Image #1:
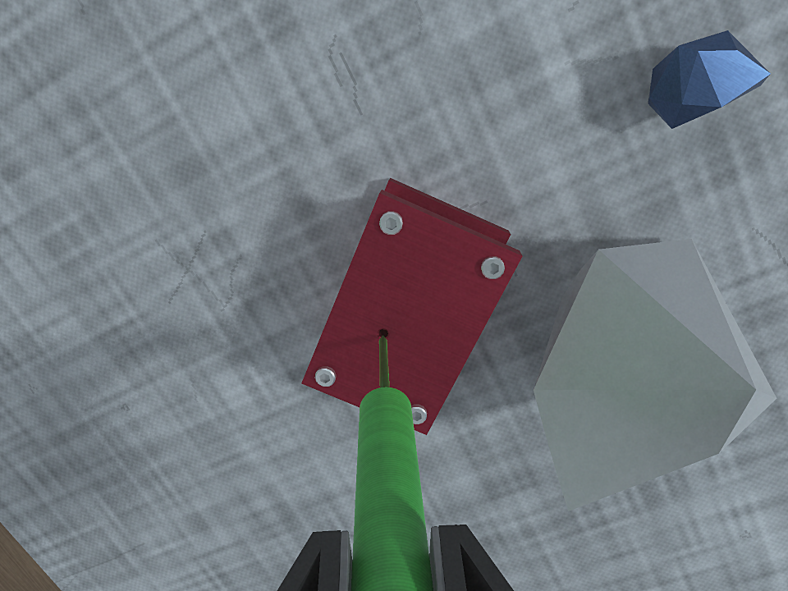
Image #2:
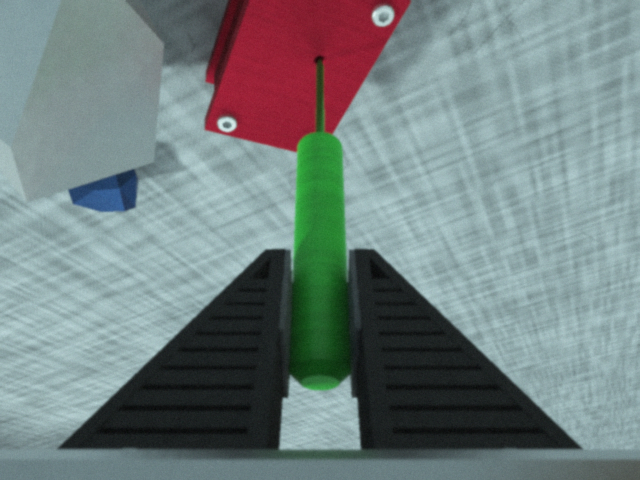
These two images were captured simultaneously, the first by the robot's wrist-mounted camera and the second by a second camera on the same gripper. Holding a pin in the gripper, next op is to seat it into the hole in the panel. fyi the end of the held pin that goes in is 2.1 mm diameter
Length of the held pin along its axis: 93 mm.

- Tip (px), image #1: (382, 335)
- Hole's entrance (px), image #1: (383, 334)
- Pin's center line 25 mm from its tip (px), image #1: (384, 383)
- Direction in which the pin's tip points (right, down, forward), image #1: [-0.04, -0.36, 0.93]
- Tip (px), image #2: (320, 59)
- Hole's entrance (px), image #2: (319, 60)
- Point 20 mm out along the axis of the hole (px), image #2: (328, 107)
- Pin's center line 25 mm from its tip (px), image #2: (320, 118)
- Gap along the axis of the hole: 0.2 mm
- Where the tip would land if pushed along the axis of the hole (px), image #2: (319, 59)
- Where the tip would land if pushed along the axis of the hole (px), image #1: (382, 335)

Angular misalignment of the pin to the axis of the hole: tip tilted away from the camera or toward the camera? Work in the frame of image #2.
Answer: Away

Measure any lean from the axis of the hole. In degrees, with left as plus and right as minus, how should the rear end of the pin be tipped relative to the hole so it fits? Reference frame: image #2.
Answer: -7°
